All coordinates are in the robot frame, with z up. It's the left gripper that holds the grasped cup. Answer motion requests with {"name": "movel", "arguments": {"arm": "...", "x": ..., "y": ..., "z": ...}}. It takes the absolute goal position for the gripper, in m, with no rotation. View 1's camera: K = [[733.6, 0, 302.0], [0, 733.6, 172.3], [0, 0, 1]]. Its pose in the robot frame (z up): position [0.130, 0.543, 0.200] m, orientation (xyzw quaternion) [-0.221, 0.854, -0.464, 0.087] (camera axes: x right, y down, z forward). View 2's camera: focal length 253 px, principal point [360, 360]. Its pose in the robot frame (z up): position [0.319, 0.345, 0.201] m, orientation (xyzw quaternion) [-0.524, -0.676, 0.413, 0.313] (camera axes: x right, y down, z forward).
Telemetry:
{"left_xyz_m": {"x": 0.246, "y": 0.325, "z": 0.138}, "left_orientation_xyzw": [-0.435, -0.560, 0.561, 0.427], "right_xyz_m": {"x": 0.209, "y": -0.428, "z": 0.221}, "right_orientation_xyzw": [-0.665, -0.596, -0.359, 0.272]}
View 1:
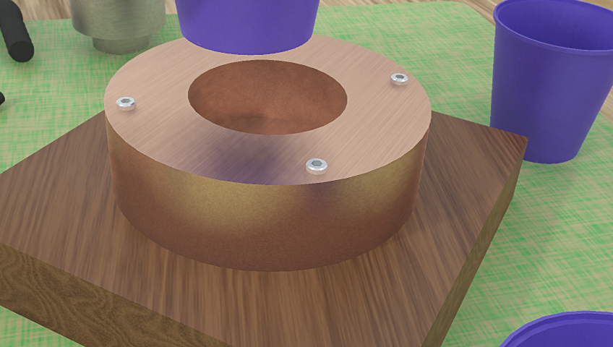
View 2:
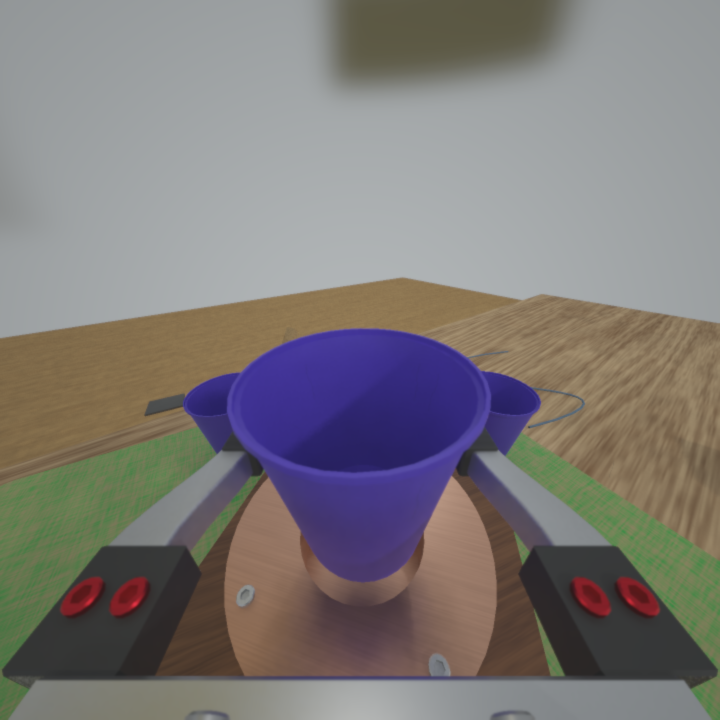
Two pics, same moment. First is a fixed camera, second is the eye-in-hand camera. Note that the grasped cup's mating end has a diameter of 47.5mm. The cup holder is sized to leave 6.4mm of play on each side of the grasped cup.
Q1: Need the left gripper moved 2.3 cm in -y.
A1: {"name": "movel", "arguments": {"arm": "left", "x": 0.246, "y": 0.302, "z": 0.138}}

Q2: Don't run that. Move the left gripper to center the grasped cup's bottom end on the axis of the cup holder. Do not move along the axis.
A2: {"name": "movel", "arguments": {"arm": "left", "x": 0.238, "y": 0.322, "z": 0.138}}
